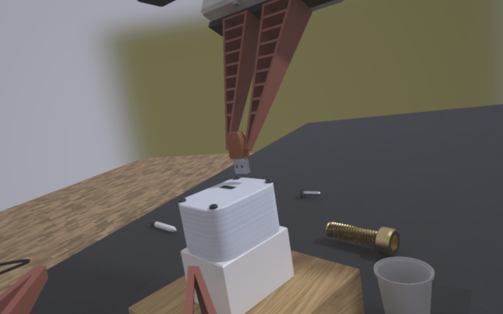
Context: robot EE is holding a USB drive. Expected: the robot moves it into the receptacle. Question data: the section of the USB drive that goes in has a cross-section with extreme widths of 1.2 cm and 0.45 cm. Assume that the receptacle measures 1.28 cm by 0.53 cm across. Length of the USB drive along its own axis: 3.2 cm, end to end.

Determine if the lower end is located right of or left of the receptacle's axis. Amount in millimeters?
13.1 mm right
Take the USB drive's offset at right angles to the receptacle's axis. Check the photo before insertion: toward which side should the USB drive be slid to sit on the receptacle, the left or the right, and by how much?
The left, 13.1 mm
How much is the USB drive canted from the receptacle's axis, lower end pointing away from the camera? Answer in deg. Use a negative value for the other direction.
-2
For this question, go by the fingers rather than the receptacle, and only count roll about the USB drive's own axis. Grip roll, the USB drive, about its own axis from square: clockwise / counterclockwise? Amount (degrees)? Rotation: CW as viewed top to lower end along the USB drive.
Hard to tell from this view: probably between 15° clockwise and 15° counterclockwise. A closer look or another angle would help.
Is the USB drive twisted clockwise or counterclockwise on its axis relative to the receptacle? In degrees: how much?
Can't tell exactly from this view: somewhere between 25° clockwise and 5° counterclockwise. I'd look again from closer, or from another side.
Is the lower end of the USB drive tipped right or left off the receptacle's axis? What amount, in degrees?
2° right
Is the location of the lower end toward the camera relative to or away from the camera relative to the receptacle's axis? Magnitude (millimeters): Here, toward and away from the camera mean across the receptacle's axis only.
Hard to tell from this view: probably between 1.0 mm toward and 10.0 mm away. I'd look again from closer, or from another side.
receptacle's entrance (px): (227, 187)
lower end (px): (242, 173)
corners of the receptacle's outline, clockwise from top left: (219, 187), (224, 185), (236, 187), (231, 189)
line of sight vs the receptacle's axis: 74°
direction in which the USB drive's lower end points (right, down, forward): [0.20, 0.97, 0.14]
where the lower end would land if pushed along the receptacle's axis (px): (244, 182)
